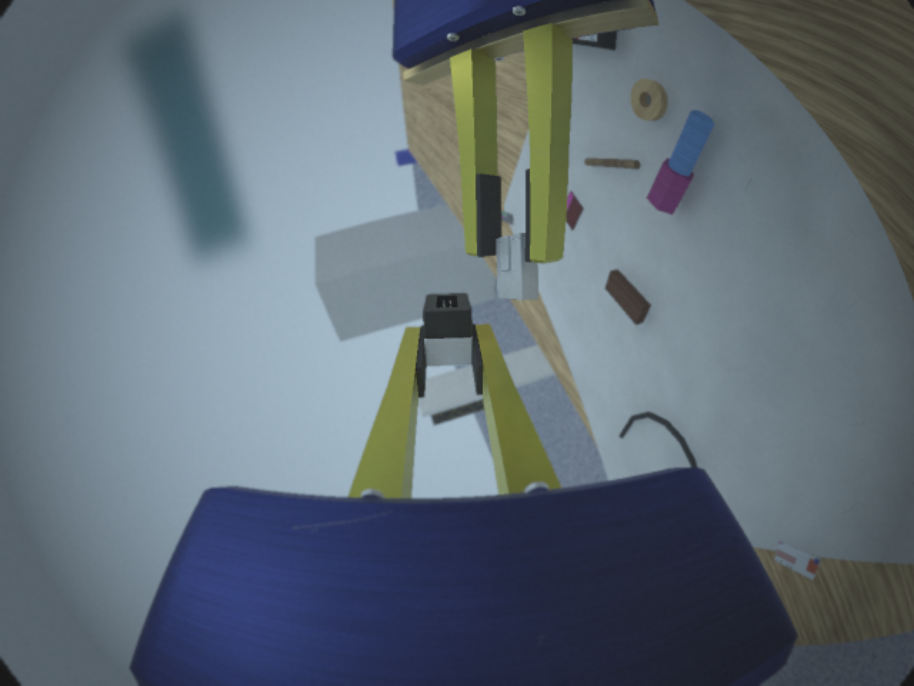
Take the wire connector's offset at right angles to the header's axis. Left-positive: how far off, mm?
-30.2 mm
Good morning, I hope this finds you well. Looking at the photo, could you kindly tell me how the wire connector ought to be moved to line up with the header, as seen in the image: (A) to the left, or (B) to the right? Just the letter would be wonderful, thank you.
A
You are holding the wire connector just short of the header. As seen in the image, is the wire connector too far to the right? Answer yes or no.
Yes
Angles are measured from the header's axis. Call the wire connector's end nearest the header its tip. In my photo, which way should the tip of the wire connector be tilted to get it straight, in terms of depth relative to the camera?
Away from the camera
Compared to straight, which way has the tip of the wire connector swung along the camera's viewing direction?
Toward the camera
